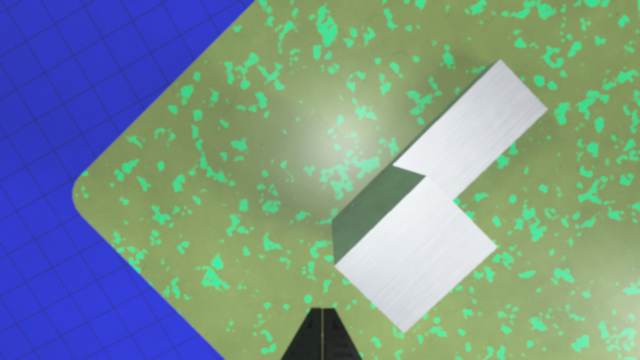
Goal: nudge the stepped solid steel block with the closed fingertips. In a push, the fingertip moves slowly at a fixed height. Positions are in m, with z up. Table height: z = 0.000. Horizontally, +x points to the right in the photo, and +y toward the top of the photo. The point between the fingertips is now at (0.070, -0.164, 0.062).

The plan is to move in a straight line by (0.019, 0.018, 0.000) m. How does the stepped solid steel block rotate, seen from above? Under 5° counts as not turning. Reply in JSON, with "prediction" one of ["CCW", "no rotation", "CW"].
{"prediction": "no rotation"}

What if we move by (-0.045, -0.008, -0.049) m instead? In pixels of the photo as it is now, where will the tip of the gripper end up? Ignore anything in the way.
(235, 292)

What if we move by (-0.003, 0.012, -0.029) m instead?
(316, 269)
